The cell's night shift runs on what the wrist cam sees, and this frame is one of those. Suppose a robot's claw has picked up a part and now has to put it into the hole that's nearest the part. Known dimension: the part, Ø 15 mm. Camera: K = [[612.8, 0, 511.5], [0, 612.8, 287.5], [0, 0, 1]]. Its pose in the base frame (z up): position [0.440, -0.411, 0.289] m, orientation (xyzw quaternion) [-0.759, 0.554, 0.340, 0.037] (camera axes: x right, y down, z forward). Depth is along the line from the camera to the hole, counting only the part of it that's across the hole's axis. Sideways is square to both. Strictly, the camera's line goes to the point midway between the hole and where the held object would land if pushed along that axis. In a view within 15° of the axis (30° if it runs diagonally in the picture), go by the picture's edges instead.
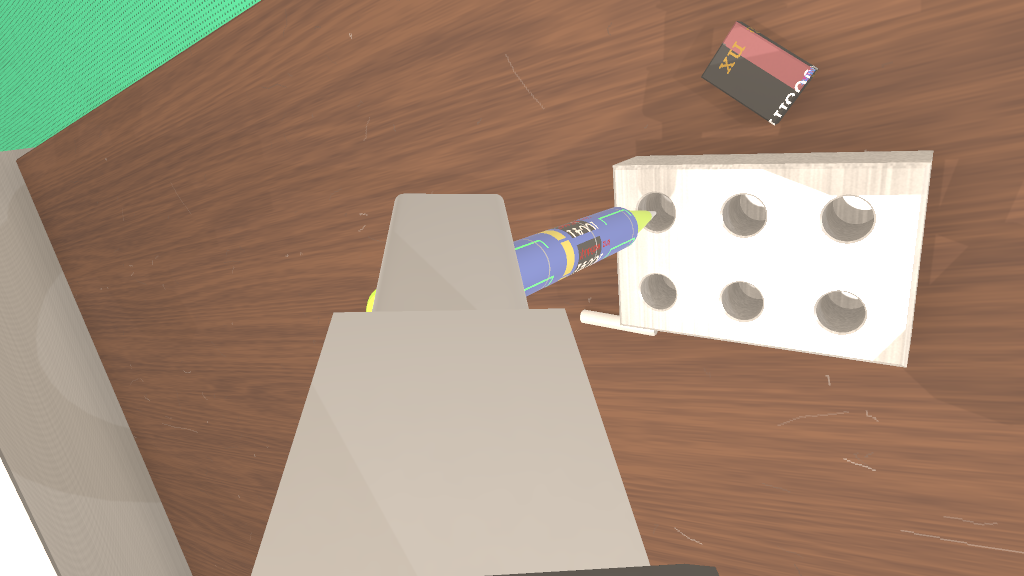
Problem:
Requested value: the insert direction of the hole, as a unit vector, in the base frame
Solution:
[0.00, 0.00, -1.00]
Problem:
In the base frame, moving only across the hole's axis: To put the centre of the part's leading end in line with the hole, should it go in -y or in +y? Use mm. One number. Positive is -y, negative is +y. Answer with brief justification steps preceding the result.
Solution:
Move down in the image ≈ 0.1 mm, along [-0.66, -0.75, 0.00]
Move away from the camera ≈ -0.3 mm, along [-0.75, 0.66, 0.00]
y: 0.1 × -0.75 + -0.3 × 0.66 = -0.3 mm
Final answer: 0.3
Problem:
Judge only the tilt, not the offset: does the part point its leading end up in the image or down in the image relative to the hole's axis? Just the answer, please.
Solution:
down
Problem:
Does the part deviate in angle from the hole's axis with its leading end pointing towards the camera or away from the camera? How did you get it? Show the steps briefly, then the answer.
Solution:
If it were straight, the part would be seen about 25° from end-on
It's seen about 23° from end-on
Its rear end leans 25 - 23 = 2° towards the camera, so its leading end points away from the camera
Final answer: away
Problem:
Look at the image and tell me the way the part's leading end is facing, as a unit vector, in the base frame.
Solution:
[-0.08, -0.01, -1.00]
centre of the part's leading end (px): [654, 213]
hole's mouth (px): [655, 212]
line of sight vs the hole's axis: 25°
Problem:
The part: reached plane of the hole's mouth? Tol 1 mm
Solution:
yes
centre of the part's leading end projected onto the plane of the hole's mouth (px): [654, 212]
